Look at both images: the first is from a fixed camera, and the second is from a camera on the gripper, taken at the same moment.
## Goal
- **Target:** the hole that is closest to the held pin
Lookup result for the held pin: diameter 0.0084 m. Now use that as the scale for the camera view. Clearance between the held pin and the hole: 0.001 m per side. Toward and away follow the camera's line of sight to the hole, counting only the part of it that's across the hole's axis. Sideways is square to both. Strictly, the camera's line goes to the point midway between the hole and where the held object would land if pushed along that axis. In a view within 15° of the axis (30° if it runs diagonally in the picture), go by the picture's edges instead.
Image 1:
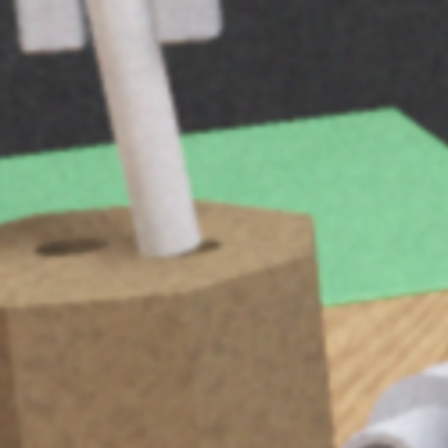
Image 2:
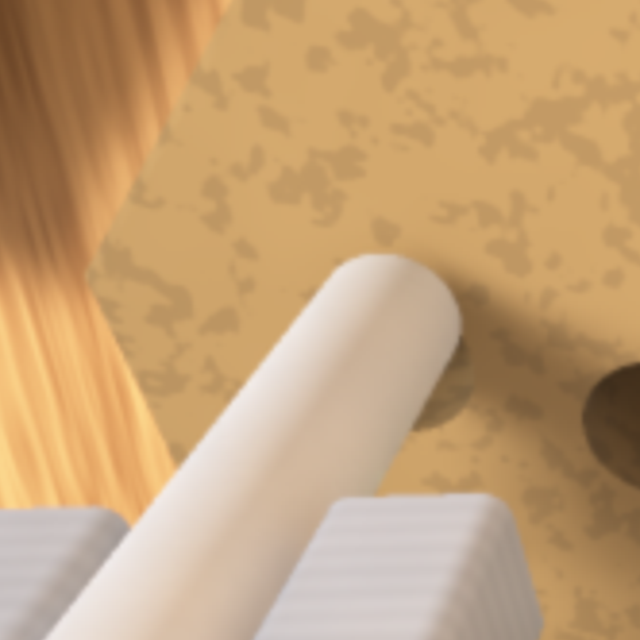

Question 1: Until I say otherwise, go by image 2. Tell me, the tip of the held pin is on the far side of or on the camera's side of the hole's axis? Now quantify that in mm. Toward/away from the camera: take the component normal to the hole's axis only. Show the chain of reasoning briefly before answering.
Image 2: tip at (391, 317), hole at (393, 363)
Image 1: tip at (170, 246), hole at (184, 248)
Let g be the gap along the axis, d the offset away from image 2's camera, and s the offset to the right in image 2
s ≈ -1.6 mm
In image 2 it looks -2.4 mm out along the axis: 0.59 g + 0.81 d + 0.01 s = -2.4
In image 1 it looks 0.4 mm out along the axis: 0.98 g + 0.14 d + 0.16 s = 0.4
Solving: g = 1.2 mm, d = -3.8 mm
=> Camera's side, 3.8 mm

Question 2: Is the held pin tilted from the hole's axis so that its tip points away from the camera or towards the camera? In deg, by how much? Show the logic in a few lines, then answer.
Tip at (391, 317)
30 mm back along its center line: (227, 565)
If it were straight, that would be at (188, 615)
The difference has a component of 59.3 px towards the camera
At about 15.45 px/mm, that's 59.3 / 15.45 = 3.8 mm
Its rear end leans asin(3.8 / 30) = 7° that way, so its tip points away from the camera
=> Away, 7 degrees

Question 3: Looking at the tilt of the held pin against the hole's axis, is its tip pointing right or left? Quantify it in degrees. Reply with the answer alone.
0 degrees

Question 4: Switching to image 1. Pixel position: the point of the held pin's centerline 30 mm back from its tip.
(125, 36)

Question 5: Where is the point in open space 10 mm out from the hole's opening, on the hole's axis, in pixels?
(176, 176)

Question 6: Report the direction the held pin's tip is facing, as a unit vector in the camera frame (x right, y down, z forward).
[0.16, 0.91, 0.37]

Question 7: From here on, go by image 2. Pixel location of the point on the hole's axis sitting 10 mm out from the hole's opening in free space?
(339, 447)

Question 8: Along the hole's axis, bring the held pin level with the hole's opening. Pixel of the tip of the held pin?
(398, 307)

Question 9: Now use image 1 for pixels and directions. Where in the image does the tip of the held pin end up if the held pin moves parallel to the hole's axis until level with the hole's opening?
(171, 255)

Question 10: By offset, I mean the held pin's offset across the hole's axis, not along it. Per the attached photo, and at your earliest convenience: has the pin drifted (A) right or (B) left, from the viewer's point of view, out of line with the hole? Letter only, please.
B

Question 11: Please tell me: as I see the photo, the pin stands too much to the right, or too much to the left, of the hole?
Too much to the left

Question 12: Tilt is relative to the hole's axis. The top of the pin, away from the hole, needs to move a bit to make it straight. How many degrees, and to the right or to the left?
6° to the right

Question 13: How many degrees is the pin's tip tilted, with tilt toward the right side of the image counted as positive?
6°

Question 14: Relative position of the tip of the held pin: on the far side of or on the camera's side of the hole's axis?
Camera's side
